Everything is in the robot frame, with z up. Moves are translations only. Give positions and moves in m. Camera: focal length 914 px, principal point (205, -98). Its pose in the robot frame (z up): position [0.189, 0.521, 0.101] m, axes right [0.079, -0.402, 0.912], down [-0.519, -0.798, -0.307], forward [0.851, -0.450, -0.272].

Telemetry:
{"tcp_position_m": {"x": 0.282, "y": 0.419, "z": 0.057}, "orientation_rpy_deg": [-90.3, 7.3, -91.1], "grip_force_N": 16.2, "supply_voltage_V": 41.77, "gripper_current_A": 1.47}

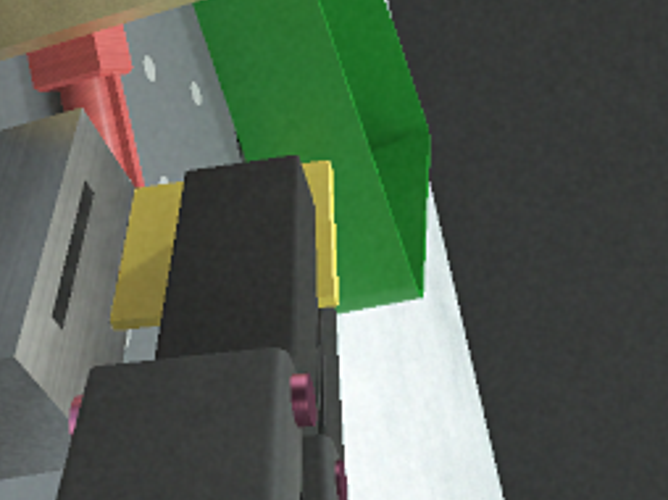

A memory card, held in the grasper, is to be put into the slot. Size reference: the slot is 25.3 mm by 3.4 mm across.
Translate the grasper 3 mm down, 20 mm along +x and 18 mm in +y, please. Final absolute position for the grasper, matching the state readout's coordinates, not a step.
{"x": 0.302, "y": 0.437, "z": 0.054}

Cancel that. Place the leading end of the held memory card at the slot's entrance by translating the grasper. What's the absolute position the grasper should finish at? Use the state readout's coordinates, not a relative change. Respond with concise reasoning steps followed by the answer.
Now at {"x": 0.282, "y": 0.419, "z": 0.057}
Move by {"x": 0.003, "y": 0.000, "z": -0.009}
x: 0.282 + 0.003 = 0.285
y: 0.419 + 0.000 = 0.419
z: 0.057 - 0.009 = 0.048
Answer: {"x": 0.285, "y": 0.419, "z": 0.048}
